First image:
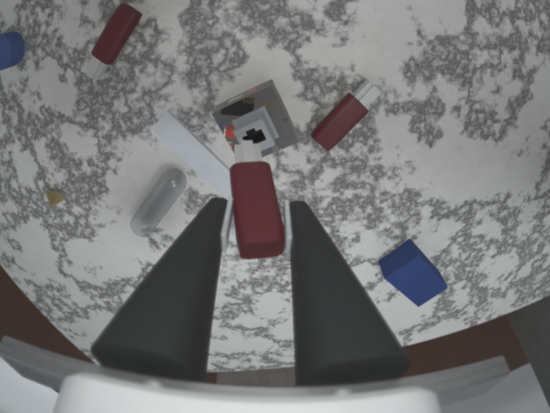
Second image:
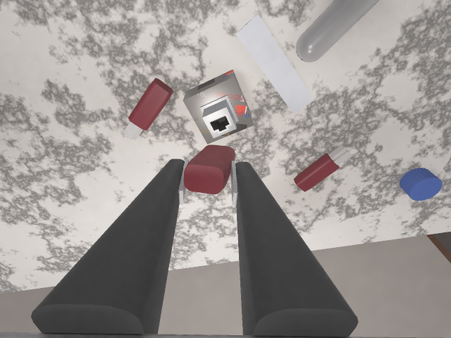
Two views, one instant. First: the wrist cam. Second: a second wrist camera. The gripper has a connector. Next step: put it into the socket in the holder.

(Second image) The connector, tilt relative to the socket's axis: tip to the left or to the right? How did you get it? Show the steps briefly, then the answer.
Tip at (223, 150)
50 mm back along its center line: (205, 175)
If it were straight, that would be at (224, 208)
The difference has a component of 17.6 px to the left
At about 2.31 px/mm, that's 17.6 / 2.31 = 7.6 mm
Its rear end leans asin(7.6 / 50) = 9° that way, so its tip points to the right
So: Right

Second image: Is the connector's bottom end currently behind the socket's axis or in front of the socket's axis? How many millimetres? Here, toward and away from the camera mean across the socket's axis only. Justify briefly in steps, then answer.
The second image: tip at (223, 150), socket at (219, 123)
The first image: tip at (246, 149), socket at (254, 138)
Let g be the gap along the axis, d the offset away from the second image's camera, and s the offset to the right in the second image
s ≈ 2.1 mm
In the second image it looks 16.6 mm out along the axis: 0.41 g + 0.91 d - 0.01 s = 16.6
In the first image it looks 5.5 mm out along the axis: 0.37 g - 0.92 d + 0.15 s = 5.5
Solving: g = 28.0 mm, d = 5.6 mm
So: 5.6 mm behind

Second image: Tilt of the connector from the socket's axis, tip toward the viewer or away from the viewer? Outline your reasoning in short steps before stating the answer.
Tip at (223, 150)
50 mm back along its center line: (205, 175)
If it were straight, that would be at (224, 208)
The difference has a component of 27.6 px toward the viewer
At about 1.77 px/mm, that's 27.6 / 1.77 = 15.6 mm
Its rear end leans asin(15.6 / 50) = 18° that way, so its tip points away from the viewer
So: Away

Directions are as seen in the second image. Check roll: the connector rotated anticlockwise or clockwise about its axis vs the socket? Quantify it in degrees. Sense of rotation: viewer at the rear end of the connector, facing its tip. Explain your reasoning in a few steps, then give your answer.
Across its tip, its midline runs from (213, 149) to (232, 151)
Matched to the socket, that would run from (214, 154) to (231, 147)
So it's rolled about 28° clockwise
So: 28° clockwise
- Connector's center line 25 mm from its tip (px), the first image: (252, 188)
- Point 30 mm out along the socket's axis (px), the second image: (219, 144)
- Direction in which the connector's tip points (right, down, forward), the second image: [0.14, -0.27, 0.95]
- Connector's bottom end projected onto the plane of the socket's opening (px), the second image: (222, 130)
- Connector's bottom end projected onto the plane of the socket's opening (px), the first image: (250, 129)

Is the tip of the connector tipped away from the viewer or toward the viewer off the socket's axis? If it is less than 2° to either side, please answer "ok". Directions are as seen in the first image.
Toward

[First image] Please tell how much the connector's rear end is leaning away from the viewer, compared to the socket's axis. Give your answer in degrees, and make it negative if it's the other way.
17
